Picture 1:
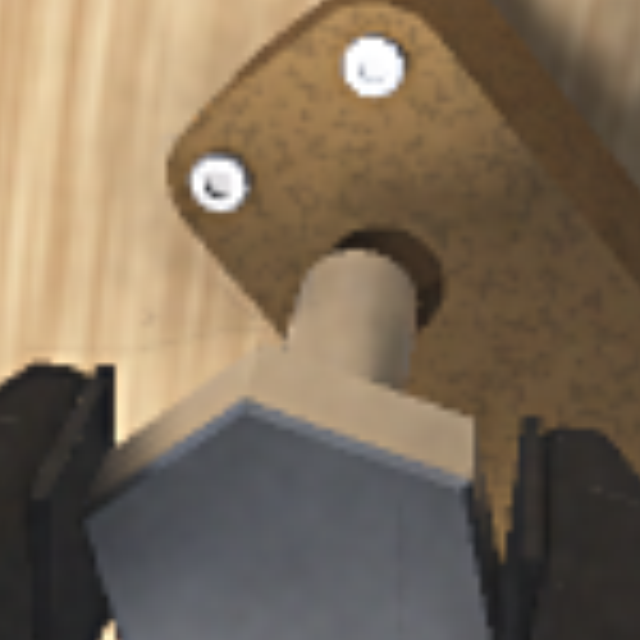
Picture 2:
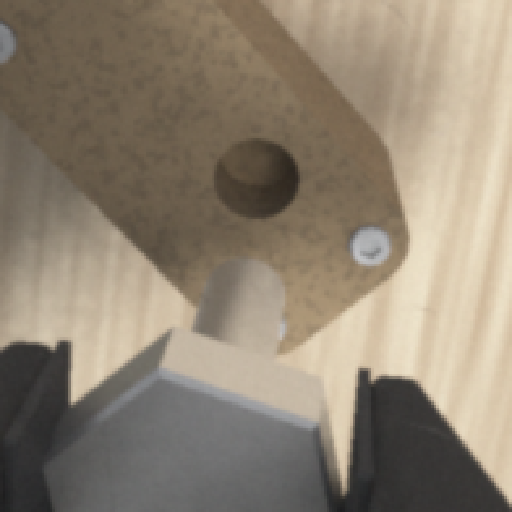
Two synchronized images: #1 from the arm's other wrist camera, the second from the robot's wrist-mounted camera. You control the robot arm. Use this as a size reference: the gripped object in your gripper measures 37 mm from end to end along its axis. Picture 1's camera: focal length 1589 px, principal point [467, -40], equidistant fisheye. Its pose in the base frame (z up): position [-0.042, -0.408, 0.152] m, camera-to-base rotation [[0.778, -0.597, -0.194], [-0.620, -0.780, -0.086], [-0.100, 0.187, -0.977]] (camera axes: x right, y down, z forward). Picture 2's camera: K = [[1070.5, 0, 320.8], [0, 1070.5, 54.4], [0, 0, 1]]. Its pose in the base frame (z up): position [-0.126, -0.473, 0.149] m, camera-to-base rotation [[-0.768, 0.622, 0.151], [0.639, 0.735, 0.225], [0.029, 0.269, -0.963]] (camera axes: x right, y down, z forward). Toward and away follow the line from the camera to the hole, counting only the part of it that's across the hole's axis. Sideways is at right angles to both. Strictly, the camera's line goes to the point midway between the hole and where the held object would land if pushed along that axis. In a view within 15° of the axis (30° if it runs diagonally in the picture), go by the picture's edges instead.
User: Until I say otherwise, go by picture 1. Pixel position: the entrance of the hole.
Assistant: [383, 283]
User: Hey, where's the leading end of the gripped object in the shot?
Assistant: [358, 304]
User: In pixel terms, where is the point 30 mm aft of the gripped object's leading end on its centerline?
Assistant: [306, 527]
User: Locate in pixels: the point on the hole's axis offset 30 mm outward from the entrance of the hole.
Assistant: [318, 446]
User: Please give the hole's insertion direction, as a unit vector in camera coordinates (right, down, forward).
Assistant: [0.10, -0.19, 0.98]
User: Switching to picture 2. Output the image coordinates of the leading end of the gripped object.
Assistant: [244, 295]
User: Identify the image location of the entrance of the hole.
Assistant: [256, 179]
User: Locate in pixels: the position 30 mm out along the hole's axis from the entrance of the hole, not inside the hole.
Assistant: [247, 298]
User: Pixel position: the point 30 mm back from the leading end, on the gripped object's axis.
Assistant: [205, 461]
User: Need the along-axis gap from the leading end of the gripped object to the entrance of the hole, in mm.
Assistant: 18.4 mm
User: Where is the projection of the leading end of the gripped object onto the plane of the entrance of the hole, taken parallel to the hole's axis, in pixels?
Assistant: [250, 223]
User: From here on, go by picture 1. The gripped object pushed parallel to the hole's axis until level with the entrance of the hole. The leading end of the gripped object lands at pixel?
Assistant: [394, 219]
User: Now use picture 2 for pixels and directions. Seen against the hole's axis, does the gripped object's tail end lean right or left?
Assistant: Left
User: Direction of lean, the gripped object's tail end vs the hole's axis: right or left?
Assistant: Left
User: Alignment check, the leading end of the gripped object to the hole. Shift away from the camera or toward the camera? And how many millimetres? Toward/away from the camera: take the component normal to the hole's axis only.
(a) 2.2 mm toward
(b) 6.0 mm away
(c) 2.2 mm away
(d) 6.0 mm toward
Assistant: d
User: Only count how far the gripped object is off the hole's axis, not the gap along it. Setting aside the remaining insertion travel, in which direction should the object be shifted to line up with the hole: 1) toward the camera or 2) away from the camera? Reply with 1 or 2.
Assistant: 1
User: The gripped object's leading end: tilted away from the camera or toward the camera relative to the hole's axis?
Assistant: Away
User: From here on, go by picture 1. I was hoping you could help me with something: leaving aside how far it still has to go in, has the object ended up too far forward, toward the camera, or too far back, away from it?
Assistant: forward
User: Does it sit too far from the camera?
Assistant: No.
